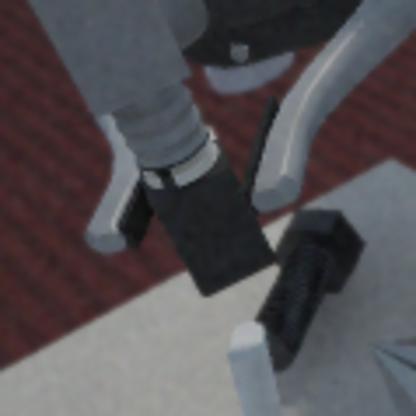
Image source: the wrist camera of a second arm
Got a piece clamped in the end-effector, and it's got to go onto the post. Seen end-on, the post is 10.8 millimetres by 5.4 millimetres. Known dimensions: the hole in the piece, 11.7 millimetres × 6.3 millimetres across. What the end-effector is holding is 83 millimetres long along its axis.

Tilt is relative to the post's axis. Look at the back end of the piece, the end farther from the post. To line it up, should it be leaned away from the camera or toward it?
Toward it
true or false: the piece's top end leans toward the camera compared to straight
false
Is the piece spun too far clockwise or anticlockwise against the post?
anticlockwise
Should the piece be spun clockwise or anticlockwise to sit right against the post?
clockwise
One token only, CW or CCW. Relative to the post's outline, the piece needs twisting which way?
CW
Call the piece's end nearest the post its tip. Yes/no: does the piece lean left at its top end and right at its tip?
yes
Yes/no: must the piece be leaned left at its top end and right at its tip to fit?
no
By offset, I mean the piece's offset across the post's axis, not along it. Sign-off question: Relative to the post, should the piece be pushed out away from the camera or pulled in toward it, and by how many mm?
In toward the camera, 2.6 mm
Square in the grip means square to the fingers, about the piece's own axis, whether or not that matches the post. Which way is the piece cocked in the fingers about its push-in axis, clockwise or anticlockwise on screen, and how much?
anticlockwise, 23°
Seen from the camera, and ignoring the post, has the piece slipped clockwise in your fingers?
No
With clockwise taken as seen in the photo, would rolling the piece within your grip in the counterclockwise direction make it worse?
Yes
